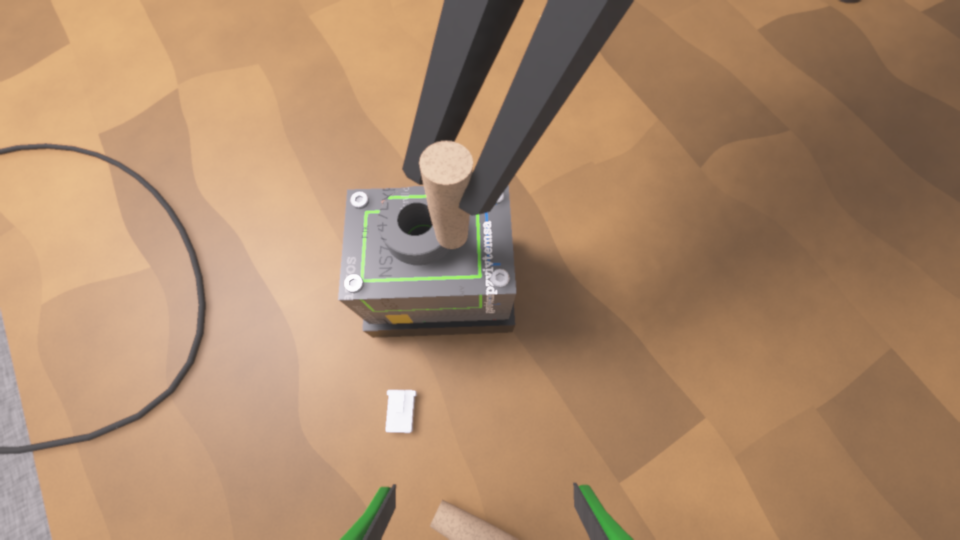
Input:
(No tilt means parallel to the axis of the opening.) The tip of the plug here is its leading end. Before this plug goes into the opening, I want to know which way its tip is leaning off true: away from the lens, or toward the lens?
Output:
Toward the lens

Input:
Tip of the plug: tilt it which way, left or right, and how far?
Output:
3° to the right

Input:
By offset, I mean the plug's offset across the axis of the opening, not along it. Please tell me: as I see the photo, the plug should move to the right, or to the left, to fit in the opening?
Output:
To the left

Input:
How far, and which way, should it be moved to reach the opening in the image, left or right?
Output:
11 mm left

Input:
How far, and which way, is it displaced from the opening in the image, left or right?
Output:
11 mm right

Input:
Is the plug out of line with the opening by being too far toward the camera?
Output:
Yes

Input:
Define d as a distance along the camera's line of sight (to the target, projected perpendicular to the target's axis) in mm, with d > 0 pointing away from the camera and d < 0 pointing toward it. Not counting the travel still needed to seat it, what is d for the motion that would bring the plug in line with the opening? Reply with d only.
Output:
11

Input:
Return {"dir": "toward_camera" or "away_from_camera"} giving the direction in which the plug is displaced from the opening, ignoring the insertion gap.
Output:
{"dir": "toward_camera"}
